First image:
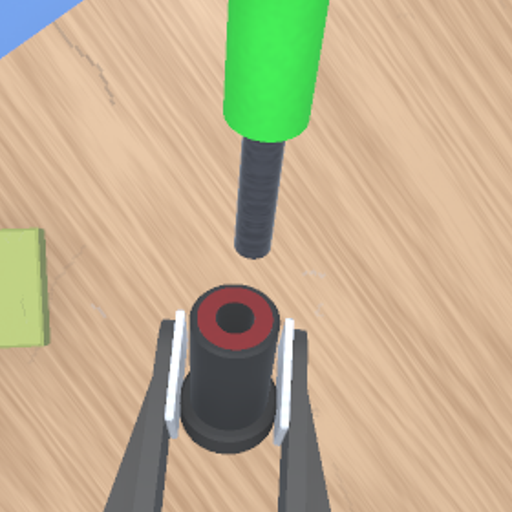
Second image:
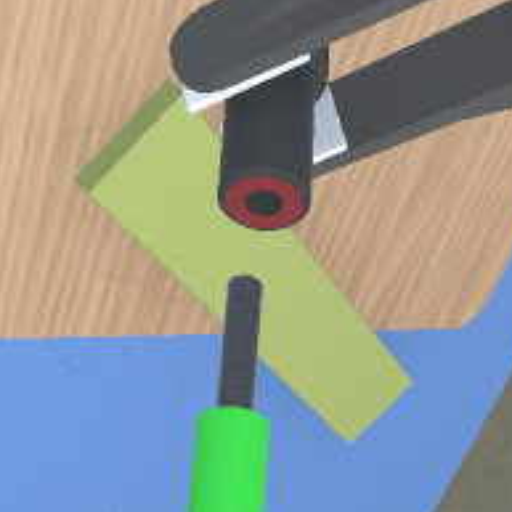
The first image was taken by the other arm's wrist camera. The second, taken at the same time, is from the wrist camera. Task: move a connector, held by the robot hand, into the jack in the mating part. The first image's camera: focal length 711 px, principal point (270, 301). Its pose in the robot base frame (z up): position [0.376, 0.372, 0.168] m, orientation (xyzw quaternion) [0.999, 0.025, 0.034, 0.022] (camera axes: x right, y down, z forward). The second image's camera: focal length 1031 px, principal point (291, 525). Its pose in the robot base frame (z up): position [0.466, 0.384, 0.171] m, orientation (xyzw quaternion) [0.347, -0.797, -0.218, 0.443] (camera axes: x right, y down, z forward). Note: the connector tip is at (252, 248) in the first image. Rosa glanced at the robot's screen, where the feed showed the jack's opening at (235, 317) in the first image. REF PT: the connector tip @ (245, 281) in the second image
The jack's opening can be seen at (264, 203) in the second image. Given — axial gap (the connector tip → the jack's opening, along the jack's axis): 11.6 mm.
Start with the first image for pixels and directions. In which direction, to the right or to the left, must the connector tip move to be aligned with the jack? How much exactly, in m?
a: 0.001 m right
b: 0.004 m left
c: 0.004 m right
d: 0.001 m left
d
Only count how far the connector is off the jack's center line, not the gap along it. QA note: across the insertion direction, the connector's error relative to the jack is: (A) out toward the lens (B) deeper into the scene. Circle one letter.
B
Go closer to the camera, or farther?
Closer.
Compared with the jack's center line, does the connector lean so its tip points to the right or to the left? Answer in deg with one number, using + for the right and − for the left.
0
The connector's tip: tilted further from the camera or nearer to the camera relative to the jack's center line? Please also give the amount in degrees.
1 deg nearer
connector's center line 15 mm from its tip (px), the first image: (263, 140)
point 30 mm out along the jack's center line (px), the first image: (250, 118)
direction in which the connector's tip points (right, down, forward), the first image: [-0.09, 0.61, 0.79]
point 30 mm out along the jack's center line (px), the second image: (250, 431)
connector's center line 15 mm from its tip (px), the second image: (235, 399)
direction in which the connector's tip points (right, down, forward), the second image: [0.06, -0.93, 0.37]
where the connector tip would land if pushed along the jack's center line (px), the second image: (251, 198)
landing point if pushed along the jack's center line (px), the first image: (246, 311)
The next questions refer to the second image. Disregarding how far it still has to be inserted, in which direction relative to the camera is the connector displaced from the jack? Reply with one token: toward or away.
toward
